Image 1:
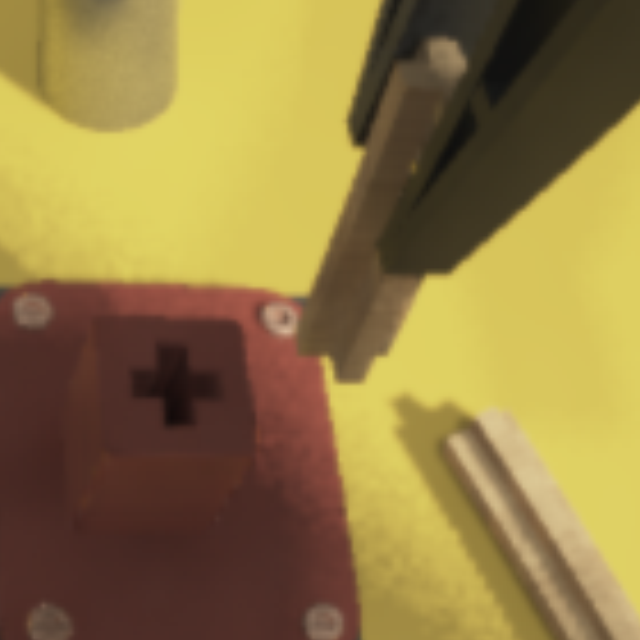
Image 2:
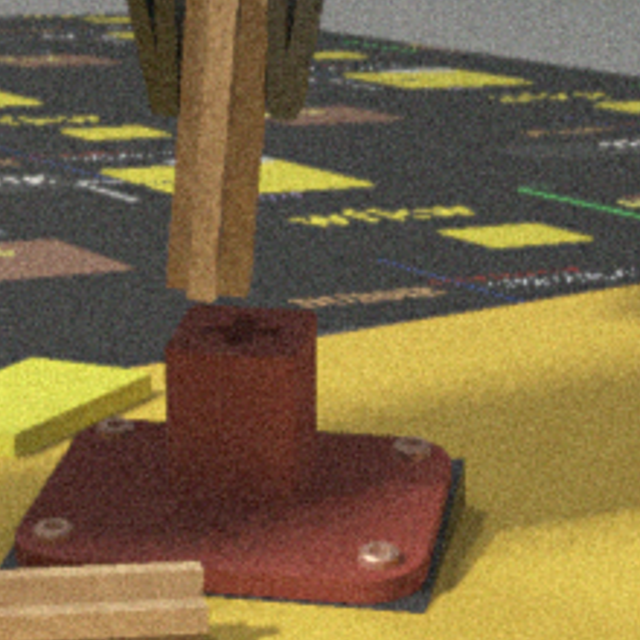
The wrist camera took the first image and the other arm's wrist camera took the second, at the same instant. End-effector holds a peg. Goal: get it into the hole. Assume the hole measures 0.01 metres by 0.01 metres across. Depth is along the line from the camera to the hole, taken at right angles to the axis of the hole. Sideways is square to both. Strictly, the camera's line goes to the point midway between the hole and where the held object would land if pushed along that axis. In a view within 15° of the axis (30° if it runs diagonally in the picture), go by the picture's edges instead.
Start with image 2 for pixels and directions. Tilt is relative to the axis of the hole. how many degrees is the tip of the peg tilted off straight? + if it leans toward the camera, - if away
+1.6°
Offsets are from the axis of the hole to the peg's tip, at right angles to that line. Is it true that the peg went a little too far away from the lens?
No
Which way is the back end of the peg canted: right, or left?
It's canted right.
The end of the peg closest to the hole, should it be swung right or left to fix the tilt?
It should be swung right.
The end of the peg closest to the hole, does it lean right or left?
It leans left.
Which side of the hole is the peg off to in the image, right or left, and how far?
Left, 4.0 mm
